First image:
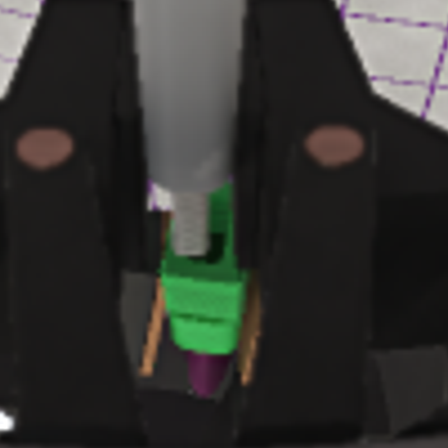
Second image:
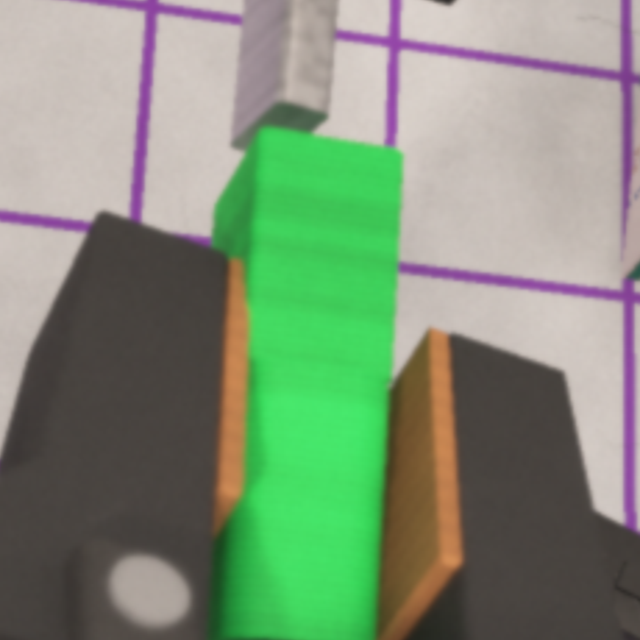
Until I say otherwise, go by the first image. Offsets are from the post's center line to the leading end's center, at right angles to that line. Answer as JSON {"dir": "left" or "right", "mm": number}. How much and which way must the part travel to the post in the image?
{"dir": "left", "mm": 3}
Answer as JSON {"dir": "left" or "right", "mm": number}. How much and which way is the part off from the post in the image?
{"dir": "right", "mm": 3}
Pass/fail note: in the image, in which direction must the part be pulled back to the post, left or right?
Left
